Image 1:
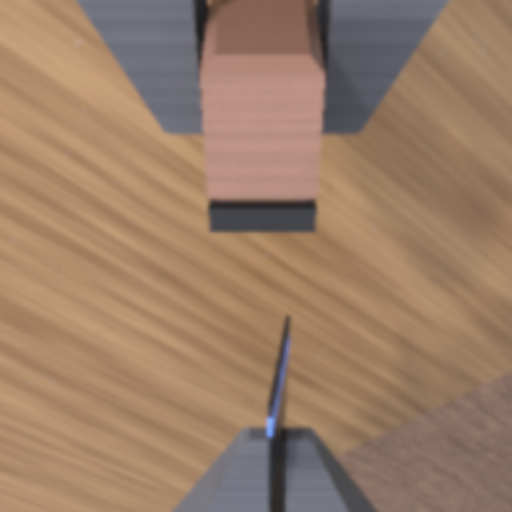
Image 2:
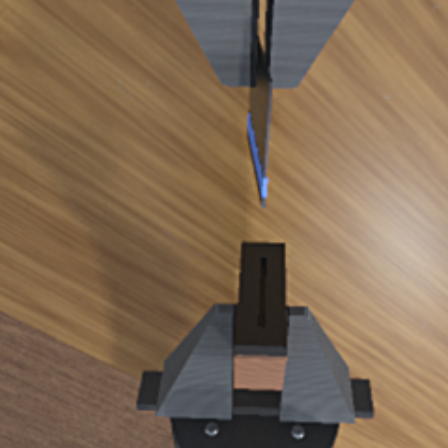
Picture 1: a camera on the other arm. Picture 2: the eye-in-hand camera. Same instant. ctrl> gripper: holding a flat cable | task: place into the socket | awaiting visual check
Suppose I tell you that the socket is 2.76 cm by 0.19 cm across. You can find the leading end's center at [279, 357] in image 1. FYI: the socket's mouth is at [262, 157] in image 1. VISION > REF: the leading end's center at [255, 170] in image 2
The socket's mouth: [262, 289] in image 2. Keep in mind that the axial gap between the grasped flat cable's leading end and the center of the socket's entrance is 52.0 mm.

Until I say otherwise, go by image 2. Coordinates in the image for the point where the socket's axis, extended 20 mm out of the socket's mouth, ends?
[265, 249]
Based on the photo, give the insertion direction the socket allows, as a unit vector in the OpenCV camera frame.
[-0.04, 0.76, 0.65]
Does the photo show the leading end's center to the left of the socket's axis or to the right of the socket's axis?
Left
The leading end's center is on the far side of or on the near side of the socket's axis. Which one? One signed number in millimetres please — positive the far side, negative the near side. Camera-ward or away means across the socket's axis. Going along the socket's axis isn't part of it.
-0.4
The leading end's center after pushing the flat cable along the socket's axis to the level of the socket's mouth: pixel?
[250, 289]
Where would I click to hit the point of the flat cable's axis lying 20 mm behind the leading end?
[258, 109]
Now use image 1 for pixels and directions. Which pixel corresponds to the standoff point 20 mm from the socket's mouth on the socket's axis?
[262, 245]
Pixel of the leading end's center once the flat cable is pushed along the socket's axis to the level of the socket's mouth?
[284, 158]
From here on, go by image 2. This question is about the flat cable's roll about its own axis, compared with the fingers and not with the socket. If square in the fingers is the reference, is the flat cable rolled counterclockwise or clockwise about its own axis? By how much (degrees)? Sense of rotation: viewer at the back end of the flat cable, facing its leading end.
9.7° counterclockwise
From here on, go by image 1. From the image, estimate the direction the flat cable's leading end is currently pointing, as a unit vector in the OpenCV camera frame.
[0.00, -0.79, -0.61]
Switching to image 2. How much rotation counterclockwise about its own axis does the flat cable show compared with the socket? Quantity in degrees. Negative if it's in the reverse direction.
9.7
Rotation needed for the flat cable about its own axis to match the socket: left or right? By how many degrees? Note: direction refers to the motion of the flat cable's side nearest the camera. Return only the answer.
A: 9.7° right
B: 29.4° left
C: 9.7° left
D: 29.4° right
C
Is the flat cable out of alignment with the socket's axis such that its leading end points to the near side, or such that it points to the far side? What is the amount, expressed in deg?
2.0° to the far side
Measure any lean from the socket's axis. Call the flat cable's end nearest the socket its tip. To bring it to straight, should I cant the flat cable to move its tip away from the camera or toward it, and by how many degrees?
Tip toward the camera, 2.0°
